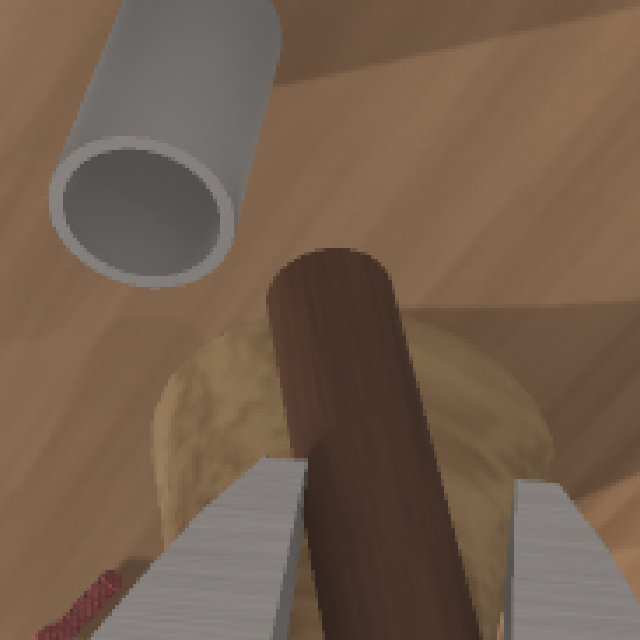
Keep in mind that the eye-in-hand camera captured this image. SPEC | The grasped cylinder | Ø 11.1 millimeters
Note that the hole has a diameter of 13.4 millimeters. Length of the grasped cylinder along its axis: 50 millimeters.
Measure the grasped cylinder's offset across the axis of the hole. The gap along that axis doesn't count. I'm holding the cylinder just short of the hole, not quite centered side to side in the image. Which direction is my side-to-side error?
Rightward.
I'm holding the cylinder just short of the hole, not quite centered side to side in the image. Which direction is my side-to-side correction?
Leftward.
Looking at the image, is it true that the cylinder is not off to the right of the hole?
No
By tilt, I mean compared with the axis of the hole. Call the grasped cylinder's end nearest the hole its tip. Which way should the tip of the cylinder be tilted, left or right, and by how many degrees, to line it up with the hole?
Right, 14 degrees
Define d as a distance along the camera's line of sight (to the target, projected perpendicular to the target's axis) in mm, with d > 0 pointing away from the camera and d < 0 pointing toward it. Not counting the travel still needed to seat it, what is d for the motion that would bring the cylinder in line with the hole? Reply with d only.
-2.5
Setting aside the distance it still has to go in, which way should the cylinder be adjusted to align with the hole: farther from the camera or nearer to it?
Nearer
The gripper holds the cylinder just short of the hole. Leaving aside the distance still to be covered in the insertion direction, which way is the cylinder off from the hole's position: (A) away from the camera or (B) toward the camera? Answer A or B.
A
